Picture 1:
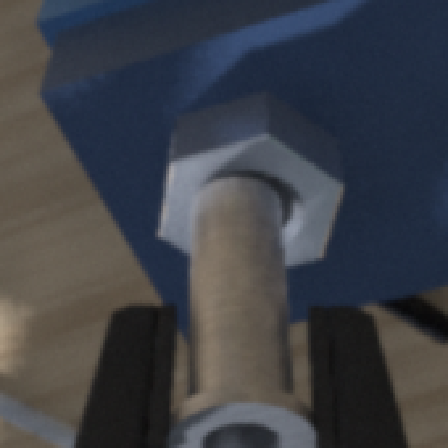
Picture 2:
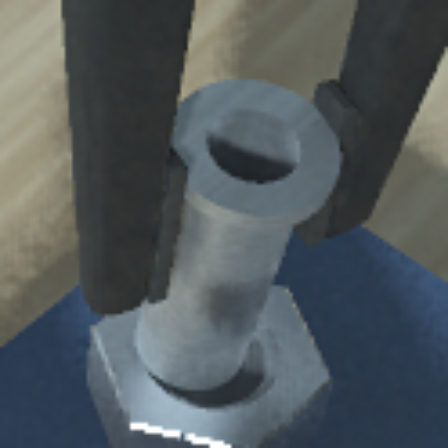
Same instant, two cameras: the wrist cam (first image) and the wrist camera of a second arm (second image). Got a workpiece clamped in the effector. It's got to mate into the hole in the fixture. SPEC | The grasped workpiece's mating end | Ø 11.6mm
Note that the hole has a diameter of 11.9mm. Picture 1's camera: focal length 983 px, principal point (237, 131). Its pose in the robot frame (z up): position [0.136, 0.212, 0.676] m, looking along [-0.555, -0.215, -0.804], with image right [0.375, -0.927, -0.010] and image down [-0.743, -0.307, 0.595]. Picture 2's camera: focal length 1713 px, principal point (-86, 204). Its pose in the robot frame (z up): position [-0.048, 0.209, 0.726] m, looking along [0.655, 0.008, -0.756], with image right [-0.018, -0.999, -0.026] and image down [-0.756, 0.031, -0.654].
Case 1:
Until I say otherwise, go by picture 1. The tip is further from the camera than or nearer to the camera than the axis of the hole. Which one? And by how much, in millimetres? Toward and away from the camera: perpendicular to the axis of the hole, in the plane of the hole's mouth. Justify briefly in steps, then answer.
Picture 1: tip at (236, 208), hole at (249, 213)
Picture 2: tip at (190, 342), hole at (211, 352)
Let g be the gap along the axis, d the offset away from picture 1's camera, and s the offset to the right in picture 1
s ≈ -1.7 mm
In picture 1 it looks -0.7 mm out along the axis: 0.66 g + 0.75 d + 0.01 s = -0.7
In picture 2 it looks 0.6 mm out along the axis: 0.6 g - 0.64 d + 0.49 s = 0.6
Solving: g = 0.7 mm, d = -1.6 mm
=> Nearer, 1.6 mm

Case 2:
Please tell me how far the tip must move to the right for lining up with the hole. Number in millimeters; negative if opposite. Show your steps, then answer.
Tip at (236, 208), hole at (249, 213)
Gap along the axis ≈ 0.8 mm
Pushed straight in, it lands at (236, 204)
Its miss has a component of 13.0 px to the left
Scale that way ≈ 7.68 px/mm
Offset = 13.0 / 7.68 = 1.7 mm
=> +1.7

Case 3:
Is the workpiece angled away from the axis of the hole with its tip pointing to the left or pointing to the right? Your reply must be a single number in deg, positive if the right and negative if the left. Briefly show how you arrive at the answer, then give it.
Tip at (236, 208)
30 mm back along its center line: (241, 413)
If it were straight, that would be at (233, 396)
The difference has a component of 8.0 px to the right
At about 9.47 px/mm, that's 8.0 / 9.47 = 0.8 mm
Its tail end leans asin(0.8 / 30) = 2° that way, so its tip points to the left
=> -2

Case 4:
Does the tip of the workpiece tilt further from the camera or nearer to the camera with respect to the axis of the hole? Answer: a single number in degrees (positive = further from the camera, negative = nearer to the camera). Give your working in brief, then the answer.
If it were straight, the workpiece would be seen about 41° from end-on
It's seen about 47° from end-on
Its tail end leans 47 - 41 = 6° further from the camera, so its tip points nearer to the camera
=> -6

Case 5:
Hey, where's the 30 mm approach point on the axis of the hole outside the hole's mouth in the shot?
(249, 400)

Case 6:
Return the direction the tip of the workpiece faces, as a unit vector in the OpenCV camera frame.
[-0.02, -0.67, 0.74]

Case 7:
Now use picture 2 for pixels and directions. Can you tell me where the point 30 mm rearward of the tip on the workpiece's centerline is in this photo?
(245, 170)

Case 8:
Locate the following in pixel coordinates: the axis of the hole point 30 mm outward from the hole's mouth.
(245, 160)

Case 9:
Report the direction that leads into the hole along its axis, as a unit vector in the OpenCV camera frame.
[0.03, 0.65, 0.76]

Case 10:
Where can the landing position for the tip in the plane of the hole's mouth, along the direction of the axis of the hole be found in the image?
(189, 346)
